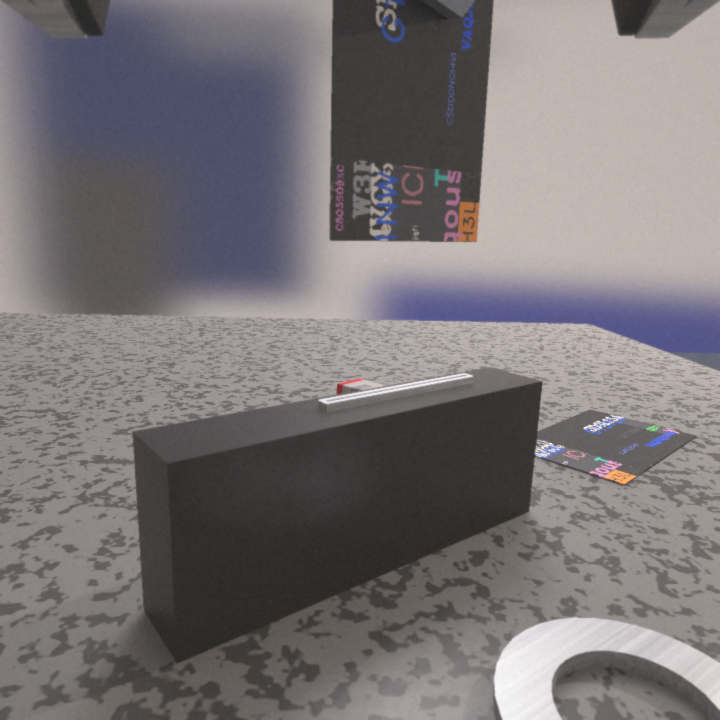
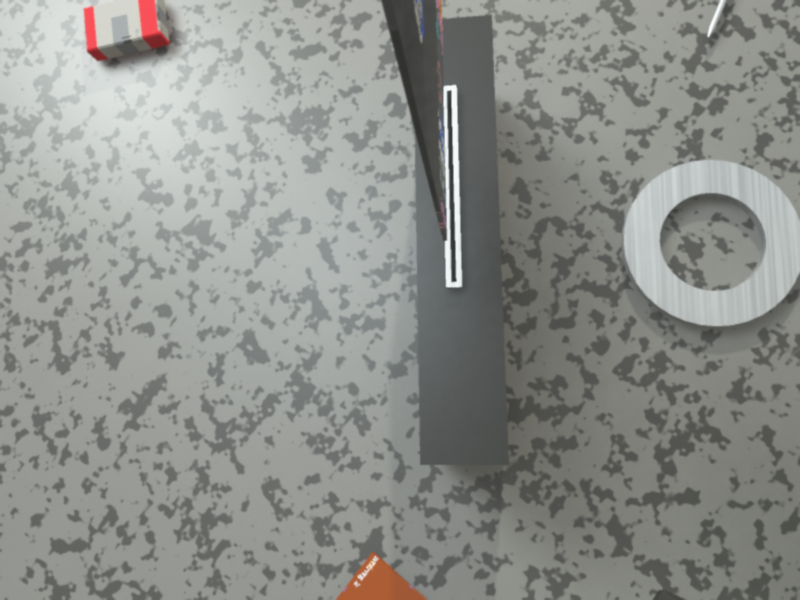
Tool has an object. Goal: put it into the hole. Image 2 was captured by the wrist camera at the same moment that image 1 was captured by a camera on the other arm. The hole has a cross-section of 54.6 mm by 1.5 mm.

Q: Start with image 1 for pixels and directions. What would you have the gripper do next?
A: It's lined up and straight, so slide it straight in.
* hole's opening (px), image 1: [402, 386]
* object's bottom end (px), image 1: [410, 241]
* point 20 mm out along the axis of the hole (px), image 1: [406, 319]
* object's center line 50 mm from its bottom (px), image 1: [419, 44]
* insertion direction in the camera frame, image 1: [-0.03, 0.97, 0.23]
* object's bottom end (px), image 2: [442, 115]
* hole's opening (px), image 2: [451, 183]
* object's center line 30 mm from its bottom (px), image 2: [430, 35]
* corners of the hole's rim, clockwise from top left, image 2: [446, 93], [451, 92], [456, 279], [450, 279]
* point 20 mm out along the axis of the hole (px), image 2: [447, 155]
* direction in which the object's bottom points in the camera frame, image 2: [0.13, 0.16, 0.98]
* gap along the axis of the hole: 42.0 mm
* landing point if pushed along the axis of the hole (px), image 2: [452, 184]
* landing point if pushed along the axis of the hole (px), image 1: [403, 387]
